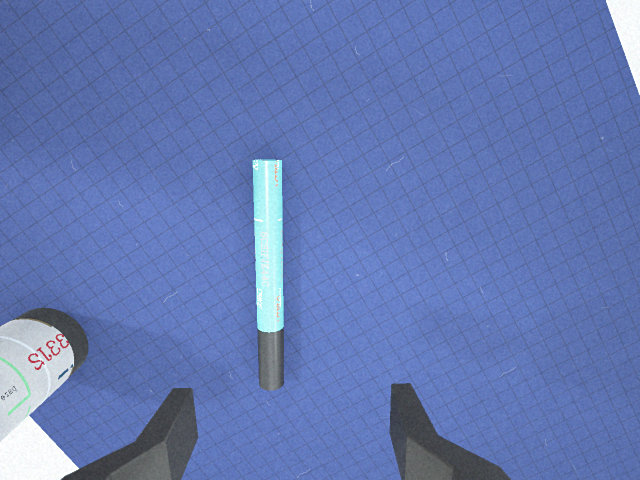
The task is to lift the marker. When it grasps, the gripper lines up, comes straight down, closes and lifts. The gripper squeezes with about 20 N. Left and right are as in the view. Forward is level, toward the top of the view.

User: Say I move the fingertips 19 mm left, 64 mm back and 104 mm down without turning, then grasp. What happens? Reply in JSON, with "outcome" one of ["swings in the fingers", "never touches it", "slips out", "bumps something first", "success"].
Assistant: {"outcome": "success"}

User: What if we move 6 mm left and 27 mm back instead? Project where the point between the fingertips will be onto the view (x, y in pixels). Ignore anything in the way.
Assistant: (277, 477)

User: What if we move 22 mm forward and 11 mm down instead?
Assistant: (293, 336)

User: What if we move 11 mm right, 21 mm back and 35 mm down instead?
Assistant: (323, 396)

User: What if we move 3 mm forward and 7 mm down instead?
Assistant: (294, 389)
